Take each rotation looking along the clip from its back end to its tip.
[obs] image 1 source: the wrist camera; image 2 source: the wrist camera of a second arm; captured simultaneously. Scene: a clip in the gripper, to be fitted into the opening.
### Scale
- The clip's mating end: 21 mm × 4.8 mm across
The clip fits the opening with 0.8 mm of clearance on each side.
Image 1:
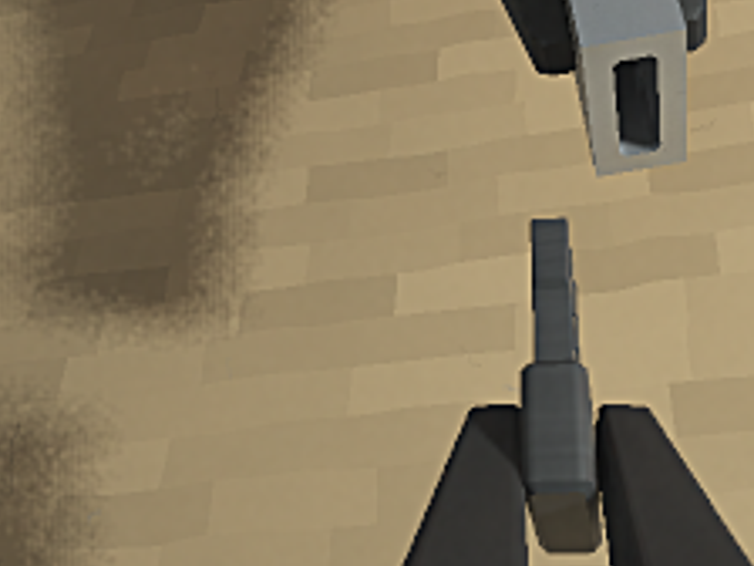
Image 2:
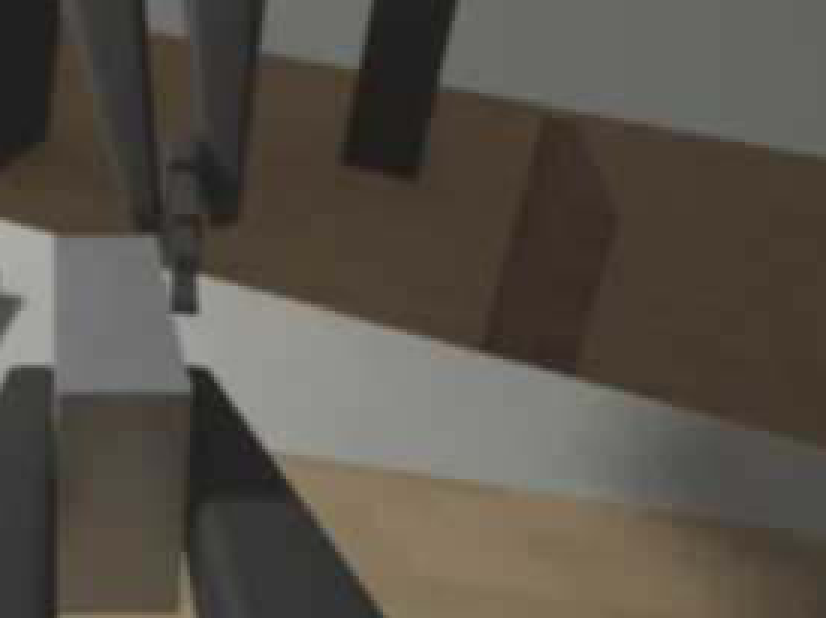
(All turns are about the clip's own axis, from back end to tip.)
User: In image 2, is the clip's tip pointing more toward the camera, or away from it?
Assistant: Toward
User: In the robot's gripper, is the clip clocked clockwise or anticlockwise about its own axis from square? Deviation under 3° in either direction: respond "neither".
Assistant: Anticlockwise
